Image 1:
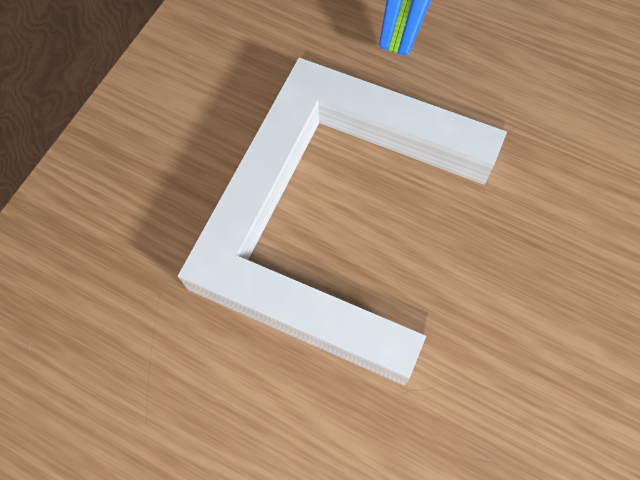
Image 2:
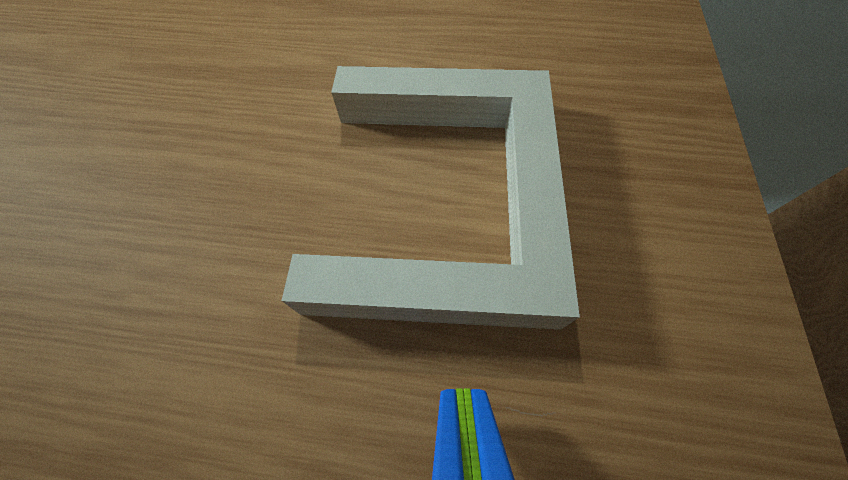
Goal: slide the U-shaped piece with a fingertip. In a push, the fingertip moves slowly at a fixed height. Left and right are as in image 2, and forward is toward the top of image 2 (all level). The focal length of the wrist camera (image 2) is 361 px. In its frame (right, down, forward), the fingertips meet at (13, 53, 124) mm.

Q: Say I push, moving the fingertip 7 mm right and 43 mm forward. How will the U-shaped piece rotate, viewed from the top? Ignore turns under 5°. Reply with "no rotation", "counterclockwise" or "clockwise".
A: no rotation

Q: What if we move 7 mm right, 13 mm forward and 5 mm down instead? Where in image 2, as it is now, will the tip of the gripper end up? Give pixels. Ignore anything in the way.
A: (480, 359)
